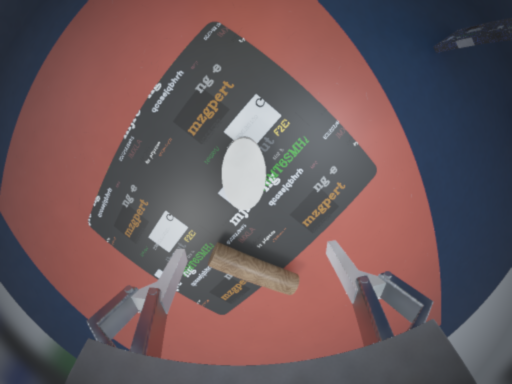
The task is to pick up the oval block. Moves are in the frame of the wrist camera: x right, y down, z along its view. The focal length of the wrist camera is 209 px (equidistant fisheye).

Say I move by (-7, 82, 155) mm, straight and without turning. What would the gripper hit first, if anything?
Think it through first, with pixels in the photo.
Path of the gripper's tip: (256, 253) to (251, 276)
Height above the table: 115 mm to -4 mm
After 141 mm, a finger hits the rod at (287, 274).
Answer: The rod
